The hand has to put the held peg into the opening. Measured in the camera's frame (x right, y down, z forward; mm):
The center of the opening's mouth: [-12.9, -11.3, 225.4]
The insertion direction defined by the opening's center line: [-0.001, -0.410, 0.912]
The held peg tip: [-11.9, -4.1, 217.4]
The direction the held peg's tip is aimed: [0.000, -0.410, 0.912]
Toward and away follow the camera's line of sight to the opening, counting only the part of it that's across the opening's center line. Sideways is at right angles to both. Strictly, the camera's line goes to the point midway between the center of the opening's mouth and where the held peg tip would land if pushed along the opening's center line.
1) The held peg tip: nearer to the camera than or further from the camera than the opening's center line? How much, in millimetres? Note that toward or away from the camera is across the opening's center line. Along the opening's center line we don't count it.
Further, 3.2 mm
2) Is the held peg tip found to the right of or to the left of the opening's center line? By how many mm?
Right, 1.4 mm
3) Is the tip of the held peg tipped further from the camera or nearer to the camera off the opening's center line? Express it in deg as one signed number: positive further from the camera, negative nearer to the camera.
0
